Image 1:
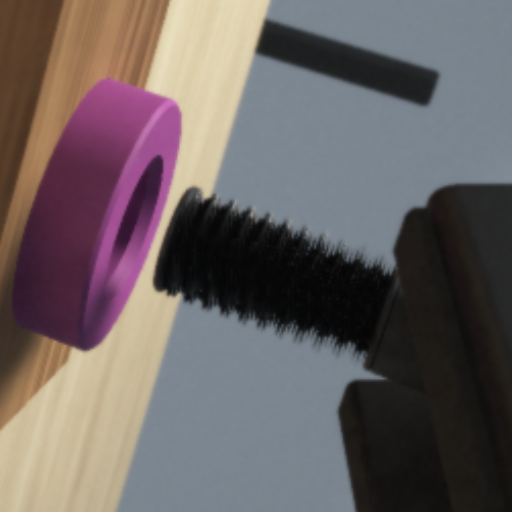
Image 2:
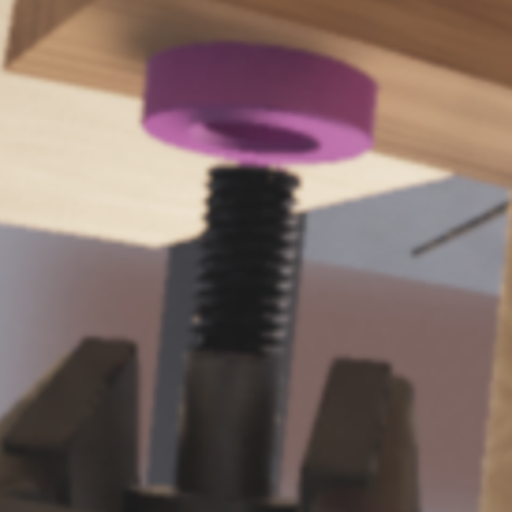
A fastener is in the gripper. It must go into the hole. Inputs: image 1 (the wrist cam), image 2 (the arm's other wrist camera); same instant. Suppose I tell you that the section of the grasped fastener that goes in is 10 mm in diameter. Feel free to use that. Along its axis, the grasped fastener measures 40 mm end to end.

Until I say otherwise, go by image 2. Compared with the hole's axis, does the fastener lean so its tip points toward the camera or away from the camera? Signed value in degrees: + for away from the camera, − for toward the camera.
0

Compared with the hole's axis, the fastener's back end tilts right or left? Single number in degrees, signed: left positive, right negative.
0
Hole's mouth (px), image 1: (134, 227)
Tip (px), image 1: (172, 237)
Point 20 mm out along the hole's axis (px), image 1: (361, 309)
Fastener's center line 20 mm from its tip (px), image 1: (403, 321)
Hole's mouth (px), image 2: (255, 139)
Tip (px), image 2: (254, 173)
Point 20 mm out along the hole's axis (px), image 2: (233, 340)
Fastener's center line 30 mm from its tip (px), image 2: (223, 478)
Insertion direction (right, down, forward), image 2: [0.09, -0.99, -0.04]
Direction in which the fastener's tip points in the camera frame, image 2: [0.09, -0.99, -0.04]
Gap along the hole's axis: 3.4 mm
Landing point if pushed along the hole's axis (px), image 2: (258, 139)
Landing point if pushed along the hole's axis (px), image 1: (135, 224)
